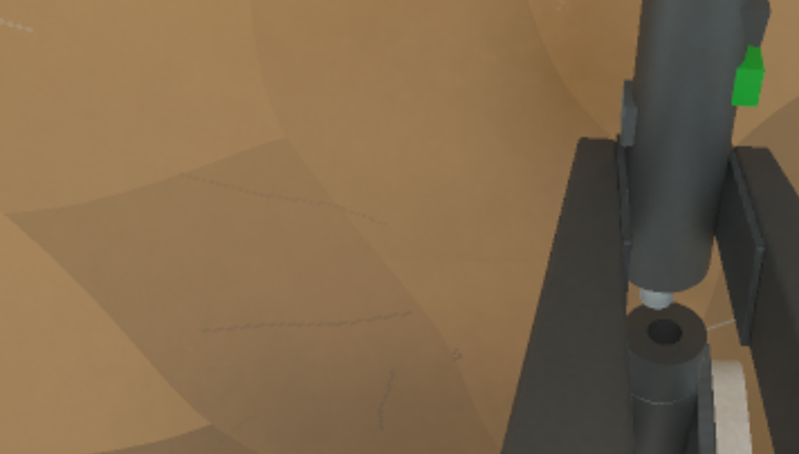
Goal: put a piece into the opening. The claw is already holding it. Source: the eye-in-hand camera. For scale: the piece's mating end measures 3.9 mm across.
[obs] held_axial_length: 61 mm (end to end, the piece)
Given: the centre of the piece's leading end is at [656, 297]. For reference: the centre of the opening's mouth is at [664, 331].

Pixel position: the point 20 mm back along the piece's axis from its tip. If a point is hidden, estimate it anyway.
[675, 162]
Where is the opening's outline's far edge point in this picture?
[666, 319]
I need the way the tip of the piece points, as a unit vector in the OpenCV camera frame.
[-0.08, 0.67, 0.73]
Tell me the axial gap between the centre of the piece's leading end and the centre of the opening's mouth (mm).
5.0
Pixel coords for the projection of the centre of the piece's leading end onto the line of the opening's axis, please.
[668, 303]
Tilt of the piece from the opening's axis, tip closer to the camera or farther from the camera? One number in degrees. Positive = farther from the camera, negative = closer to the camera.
-1
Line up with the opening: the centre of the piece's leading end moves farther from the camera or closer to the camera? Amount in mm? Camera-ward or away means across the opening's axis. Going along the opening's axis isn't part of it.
0.8 mm closer
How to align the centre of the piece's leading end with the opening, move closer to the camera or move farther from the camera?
closer
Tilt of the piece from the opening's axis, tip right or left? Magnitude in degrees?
1° left
